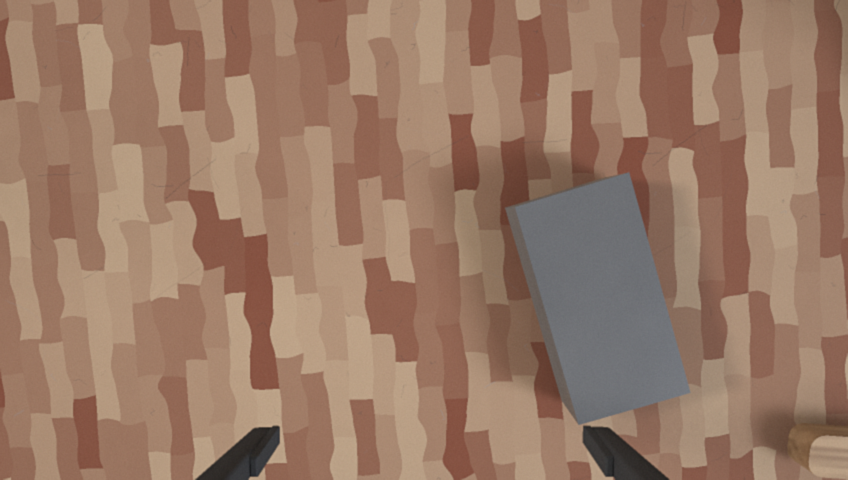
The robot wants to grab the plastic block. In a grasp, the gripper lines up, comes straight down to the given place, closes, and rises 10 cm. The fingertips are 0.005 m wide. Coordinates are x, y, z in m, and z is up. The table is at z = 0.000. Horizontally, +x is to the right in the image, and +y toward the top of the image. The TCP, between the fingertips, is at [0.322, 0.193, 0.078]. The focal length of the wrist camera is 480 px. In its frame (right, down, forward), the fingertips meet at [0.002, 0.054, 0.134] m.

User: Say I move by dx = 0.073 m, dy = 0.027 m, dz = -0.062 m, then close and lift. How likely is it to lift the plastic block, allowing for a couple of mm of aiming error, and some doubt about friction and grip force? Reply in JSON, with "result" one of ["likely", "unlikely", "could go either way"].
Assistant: {"result": "likely"}

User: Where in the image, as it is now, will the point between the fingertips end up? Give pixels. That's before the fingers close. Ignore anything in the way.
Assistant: [611, 299]

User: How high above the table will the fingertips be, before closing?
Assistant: 0.016 m
